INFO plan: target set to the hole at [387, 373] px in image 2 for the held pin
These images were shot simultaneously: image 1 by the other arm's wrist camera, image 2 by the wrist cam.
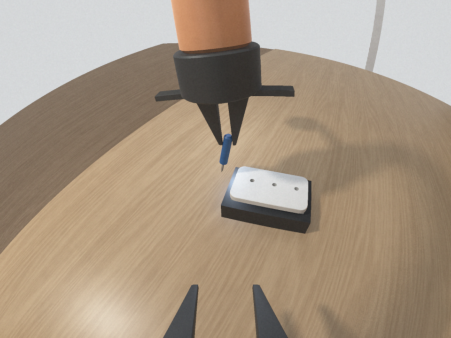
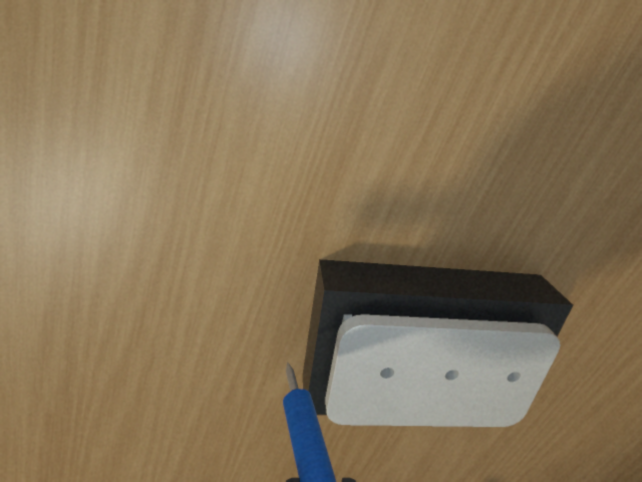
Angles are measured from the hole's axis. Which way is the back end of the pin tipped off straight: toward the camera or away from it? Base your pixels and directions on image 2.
The back end is tipped away from the camera.
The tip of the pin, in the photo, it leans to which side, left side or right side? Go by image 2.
left
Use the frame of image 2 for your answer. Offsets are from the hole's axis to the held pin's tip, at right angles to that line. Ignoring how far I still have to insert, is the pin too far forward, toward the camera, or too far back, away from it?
It's too far forward.
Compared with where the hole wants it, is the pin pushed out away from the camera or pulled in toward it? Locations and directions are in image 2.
Pulled in
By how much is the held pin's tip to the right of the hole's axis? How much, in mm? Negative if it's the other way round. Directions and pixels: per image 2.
-34.8
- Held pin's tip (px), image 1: [221, 172]
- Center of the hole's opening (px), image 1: [252, 180]
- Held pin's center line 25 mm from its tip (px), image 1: [224, 156]
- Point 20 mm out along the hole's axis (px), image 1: [253, 167]
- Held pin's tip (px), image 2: [287, 362]
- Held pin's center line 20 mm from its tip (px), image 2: [299, 409]
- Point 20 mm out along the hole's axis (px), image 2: [401, 419]
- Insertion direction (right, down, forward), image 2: [-0.09, -0.46, 0.88]
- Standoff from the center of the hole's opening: 0.2 mm
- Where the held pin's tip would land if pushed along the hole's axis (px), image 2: [287, 362]
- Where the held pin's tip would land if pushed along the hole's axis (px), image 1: [221, 172]
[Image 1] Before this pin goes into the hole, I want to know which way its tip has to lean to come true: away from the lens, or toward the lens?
Toward the lens
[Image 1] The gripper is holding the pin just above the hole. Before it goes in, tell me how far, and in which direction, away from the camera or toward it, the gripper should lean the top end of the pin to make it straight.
2 degrees, away from the camera
